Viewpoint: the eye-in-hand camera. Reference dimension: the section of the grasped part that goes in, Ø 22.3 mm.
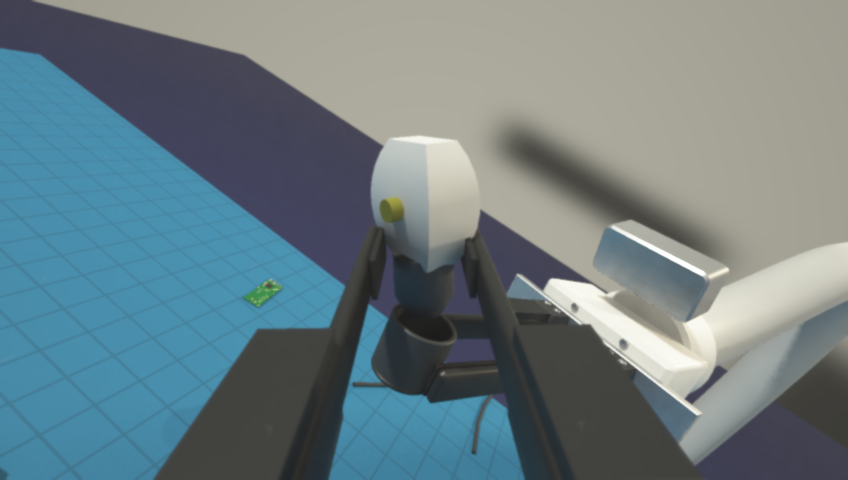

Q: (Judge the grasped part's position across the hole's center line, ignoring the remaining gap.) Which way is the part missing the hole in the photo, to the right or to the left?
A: It's missing it to the left.

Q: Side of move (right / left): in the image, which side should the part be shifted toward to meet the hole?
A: Right

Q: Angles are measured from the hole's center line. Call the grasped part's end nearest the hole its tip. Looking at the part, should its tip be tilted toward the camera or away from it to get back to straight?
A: toward

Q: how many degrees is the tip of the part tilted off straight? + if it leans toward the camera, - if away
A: -7.3°

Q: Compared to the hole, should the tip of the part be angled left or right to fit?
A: Left.

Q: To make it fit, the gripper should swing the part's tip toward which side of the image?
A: Left

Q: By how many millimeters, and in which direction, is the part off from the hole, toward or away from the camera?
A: 3 mm away from the camera

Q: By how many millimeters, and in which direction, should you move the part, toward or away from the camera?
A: 3 mm toward the camera

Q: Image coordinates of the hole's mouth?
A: (425, 321)

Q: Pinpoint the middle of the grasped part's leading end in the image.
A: (424, 308)

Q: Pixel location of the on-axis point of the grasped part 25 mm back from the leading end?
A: (423, 247)

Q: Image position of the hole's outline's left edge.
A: (398, 308)

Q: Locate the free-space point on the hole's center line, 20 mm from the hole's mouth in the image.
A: (446, 275)

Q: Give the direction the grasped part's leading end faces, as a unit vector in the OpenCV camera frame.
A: [0.01, 0.94, 0.34]

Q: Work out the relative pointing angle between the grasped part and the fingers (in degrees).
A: 90.0°

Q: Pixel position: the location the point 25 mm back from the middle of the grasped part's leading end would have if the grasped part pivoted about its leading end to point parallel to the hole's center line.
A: (450, 251)

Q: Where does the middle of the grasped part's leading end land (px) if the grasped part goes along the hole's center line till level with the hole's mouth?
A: (421, 315)

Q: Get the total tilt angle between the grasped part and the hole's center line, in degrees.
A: 23.1°
